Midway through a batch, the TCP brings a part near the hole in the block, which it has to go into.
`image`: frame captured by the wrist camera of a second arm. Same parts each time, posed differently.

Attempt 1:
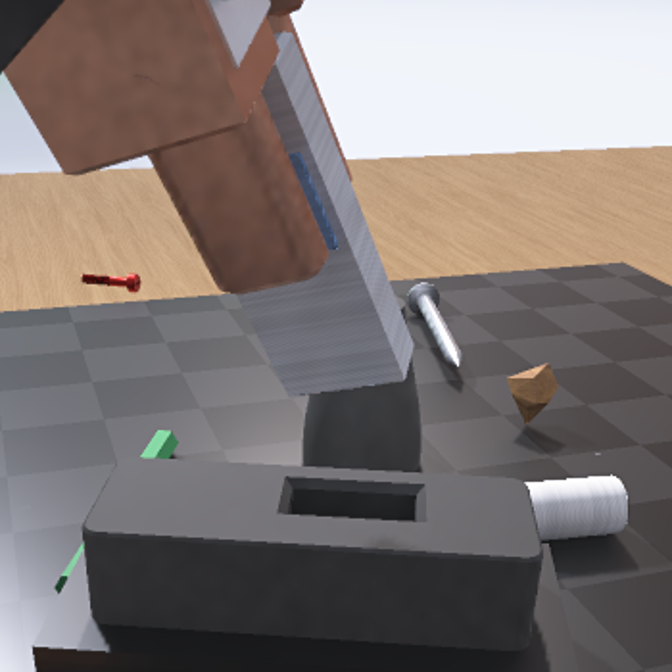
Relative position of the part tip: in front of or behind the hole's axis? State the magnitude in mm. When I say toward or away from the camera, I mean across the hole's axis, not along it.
behind, 3 mm
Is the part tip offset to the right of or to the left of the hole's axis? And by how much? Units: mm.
left, 1 mm
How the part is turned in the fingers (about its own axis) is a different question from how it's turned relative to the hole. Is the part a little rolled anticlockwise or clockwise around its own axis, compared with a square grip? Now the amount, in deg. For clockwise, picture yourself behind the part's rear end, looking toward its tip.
clockwise, 2°
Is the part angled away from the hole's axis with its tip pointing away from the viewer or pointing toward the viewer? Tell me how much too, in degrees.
away, 16°
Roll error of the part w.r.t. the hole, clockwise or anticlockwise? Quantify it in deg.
clockwise, 12°
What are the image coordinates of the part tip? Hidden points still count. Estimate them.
[352, 375]
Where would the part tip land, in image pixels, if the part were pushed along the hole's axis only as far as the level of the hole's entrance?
[347, 490]

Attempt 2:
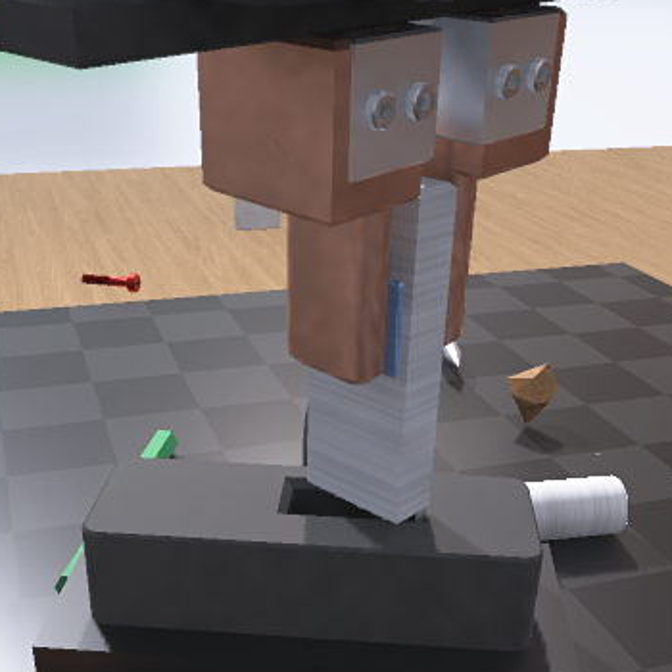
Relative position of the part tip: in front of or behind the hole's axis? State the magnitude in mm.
0 mm
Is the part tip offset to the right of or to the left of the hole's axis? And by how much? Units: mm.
right, 2 mm
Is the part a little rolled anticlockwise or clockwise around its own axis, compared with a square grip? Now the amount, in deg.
0°
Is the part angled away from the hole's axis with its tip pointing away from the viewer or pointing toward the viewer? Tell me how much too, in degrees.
0°
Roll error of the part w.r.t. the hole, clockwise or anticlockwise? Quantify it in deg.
clockwise, 39°
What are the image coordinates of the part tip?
[366, 497]
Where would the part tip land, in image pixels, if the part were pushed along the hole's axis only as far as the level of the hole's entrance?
[366, 499]

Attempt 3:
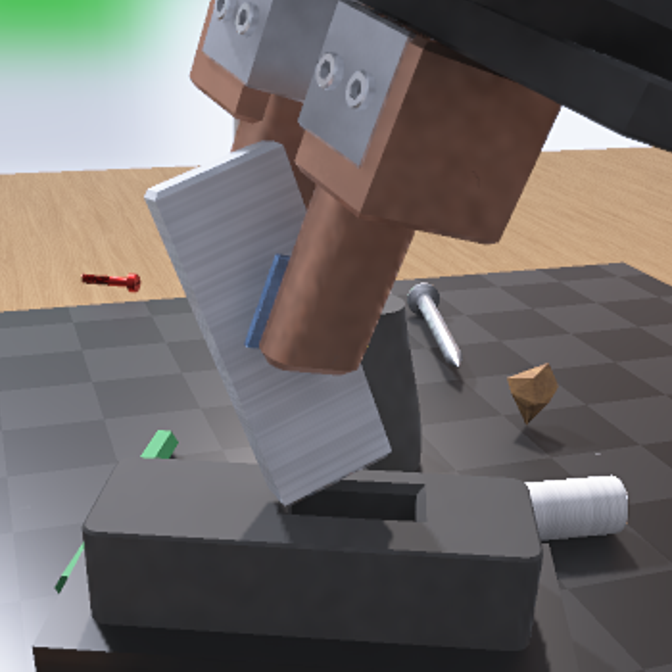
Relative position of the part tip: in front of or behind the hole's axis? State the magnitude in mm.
0 mm
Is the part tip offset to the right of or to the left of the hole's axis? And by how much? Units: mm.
left, 4 mm
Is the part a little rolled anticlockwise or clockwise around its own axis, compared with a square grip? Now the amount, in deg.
clockwise, 2°
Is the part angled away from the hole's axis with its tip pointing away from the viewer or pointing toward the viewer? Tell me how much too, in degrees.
0°
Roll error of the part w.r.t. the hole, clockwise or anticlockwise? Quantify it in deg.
anticlockwise, 26°
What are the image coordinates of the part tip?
[331, 474]
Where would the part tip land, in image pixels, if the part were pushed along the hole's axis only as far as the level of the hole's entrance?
[330, 498]
